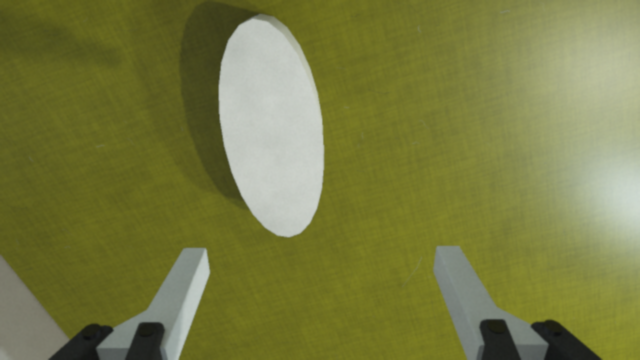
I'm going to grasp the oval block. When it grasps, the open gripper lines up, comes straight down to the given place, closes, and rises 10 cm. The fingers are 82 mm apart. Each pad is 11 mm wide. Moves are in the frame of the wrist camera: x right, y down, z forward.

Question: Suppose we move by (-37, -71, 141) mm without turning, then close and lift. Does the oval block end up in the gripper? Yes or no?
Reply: Yes

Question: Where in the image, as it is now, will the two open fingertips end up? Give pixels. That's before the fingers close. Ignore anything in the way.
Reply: (208, 120) and (326, 119)

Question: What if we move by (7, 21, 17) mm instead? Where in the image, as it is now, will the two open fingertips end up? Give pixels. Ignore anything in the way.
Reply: (236, 305) and (440, 304)

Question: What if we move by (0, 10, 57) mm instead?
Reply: (238, 259) and (403, 258)
